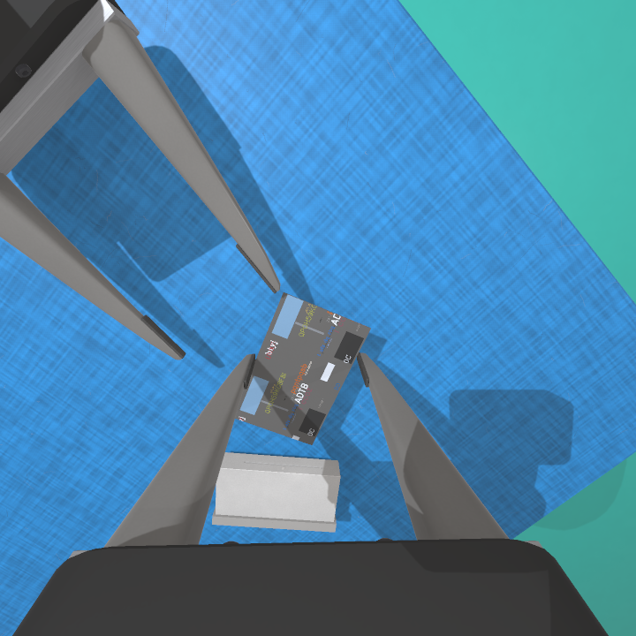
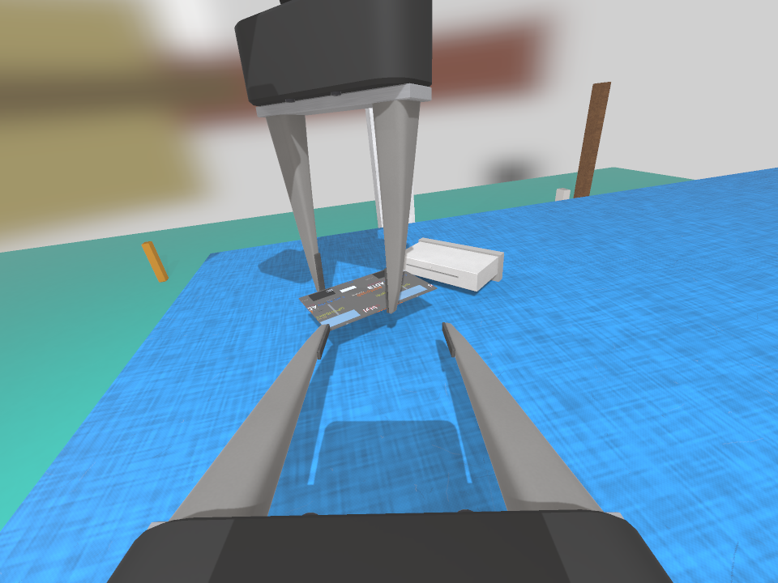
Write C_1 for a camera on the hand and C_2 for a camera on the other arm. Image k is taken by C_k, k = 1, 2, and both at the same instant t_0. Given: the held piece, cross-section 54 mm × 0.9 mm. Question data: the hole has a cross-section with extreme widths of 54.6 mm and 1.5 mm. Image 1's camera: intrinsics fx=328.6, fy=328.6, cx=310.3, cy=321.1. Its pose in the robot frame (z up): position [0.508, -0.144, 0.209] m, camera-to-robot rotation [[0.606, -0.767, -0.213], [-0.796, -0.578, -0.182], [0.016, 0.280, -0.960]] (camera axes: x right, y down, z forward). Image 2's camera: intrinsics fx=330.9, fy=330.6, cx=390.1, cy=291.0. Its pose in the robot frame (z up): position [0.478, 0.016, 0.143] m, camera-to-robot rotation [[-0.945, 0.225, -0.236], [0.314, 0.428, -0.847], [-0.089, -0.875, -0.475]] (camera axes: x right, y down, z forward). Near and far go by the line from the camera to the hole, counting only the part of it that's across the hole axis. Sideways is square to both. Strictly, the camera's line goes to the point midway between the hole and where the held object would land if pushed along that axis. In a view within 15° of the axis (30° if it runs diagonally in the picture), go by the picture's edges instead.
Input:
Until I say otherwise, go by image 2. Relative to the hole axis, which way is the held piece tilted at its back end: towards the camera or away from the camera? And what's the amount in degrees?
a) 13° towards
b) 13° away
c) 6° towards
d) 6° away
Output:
b
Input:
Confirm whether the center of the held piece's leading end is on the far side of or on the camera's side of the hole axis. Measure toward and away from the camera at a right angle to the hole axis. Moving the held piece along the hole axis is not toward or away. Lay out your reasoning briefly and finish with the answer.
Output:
Image 2: tip at (415, 276), hole at (430, 270)
Image 1: tip at (272, 431), hole at (283, 464)
Let g be the gap along the axis, d the offset away from image 2's camera, and s the offset downward in image 2
s ≈ -3.1 mm
In image 2 it looks 12.5 mm out along the axis: 0.67 g + 0.74 d + 0.01 s = 12.5
In image 1 it looks -8.7 mm across the axis (right is positive): 0.78 d - 0.63 s = -8.7
Solving: g = 33.8 mm, d = -13.7 mm
Answer: Camera's side
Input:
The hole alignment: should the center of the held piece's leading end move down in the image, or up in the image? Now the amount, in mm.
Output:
Down, 3.1 mm
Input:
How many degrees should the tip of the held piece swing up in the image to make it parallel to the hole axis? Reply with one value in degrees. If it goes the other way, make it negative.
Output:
12
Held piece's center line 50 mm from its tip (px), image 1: (303, 364)
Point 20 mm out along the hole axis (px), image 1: (285, 440)
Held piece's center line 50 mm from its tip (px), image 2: (359, 296)
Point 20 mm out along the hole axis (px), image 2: (417, 279)
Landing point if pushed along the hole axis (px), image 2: (439, 260)
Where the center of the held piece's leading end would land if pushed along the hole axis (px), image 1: (269, 475)
